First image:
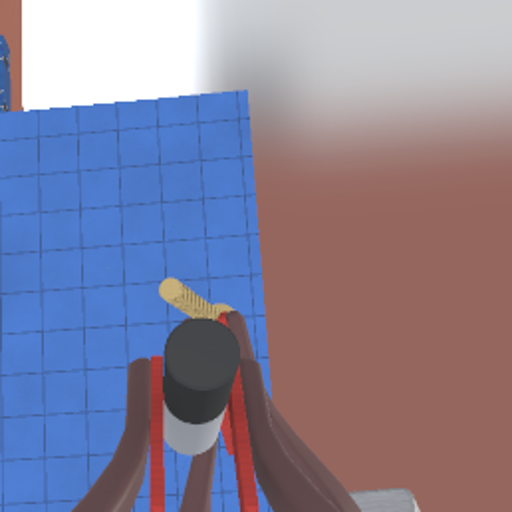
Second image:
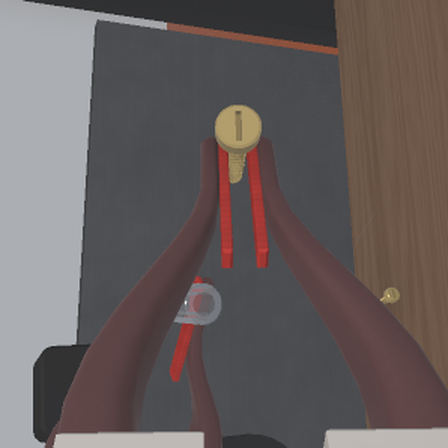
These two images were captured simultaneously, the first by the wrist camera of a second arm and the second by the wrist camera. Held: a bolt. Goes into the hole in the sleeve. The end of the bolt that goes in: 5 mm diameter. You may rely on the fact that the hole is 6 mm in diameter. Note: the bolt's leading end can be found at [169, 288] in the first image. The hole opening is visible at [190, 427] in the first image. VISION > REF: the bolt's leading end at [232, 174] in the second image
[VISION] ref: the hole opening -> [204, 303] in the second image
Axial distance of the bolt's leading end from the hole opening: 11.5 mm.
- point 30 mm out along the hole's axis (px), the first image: [184, 461]
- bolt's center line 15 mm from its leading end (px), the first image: [194, 306]
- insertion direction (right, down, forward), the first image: [0.00, -0.30, -0.95]
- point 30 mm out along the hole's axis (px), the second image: [257, 305]
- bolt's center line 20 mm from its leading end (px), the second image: [235, 149]
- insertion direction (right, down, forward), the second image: [-0.40, 0.22, 0.89]
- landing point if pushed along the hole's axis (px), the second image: [214, 181]
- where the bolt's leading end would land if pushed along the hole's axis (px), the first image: [170, 265]

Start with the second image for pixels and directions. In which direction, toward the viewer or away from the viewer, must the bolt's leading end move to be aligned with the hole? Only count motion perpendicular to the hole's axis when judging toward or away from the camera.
toward

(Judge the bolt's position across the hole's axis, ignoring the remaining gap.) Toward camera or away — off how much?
9 mm away from the camera.

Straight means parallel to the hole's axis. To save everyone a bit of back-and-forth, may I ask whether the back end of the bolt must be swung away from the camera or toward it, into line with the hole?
Away

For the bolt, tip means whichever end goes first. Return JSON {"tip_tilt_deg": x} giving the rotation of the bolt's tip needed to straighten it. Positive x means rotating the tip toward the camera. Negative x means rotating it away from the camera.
{"tip_tilt_deg": 22}

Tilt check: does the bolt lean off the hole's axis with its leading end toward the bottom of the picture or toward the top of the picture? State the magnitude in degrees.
10 degrees down

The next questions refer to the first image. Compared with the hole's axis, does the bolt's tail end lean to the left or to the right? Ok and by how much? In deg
22 degrees right

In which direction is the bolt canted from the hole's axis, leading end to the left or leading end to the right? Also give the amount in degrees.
22 degrees left
